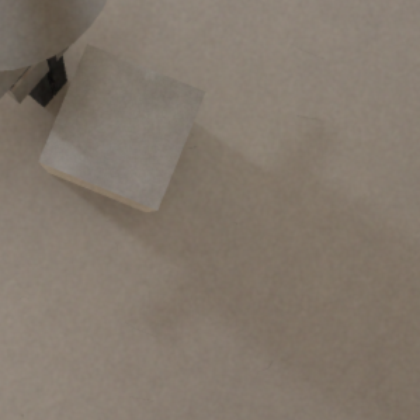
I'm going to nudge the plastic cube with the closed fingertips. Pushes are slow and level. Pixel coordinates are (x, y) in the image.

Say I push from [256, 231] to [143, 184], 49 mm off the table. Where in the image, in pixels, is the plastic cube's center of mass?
[119, 136]

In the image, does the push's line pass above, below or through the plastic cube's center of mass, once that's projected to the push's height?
Below it

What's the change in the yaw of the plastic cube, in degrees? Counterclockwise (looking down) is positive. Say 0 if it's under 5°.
-20
